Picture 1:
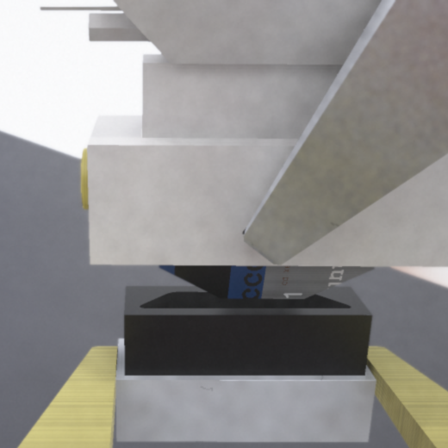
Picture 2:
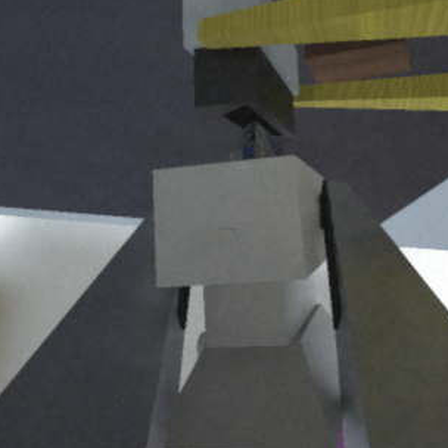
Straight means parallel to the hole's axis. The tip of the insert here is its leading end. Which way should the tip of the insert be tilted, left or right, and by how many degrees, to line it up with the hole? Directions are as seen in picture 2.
Right, 2 degrees

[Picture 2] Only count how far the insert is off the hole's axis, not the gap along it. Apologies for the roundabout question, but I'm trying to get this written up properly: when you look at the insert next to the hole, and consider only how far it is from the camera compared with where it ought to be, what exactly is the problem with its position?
It's too close to the camera

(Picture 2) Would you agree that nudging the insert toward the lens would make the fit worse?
Yes

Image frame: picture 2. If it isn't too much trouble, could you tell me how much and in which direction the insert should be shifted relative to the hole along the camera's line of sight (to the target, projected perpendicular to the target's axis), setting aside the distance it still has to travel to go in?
3.1 mm away from the camera

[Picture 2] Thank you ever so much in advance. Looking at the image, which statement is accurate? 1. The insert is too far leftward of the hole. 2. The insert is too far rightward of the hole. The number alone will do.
2
